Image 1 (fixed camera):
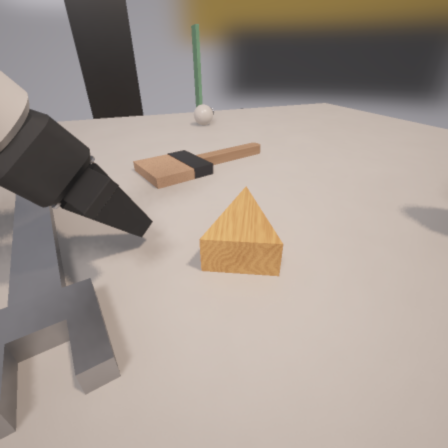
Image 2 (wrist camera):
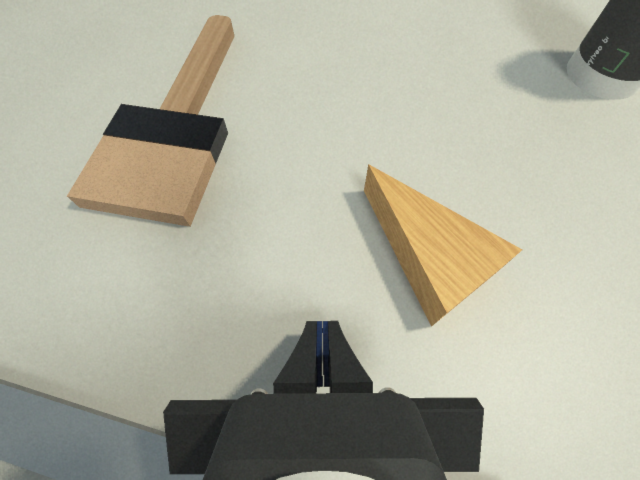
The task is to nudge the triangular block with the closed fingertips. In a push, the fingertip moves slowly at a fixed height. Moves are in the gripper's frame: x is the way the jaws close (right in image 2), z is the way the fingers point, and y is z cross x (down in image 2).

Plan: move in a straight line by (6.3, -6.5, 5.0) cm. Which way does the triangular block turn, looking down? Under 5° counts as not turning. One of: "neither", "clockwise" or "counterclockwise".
clockwise

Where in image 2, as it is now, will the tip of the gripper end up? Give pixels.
(435, 183)

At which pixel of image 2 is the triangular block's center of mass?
(435, 248)
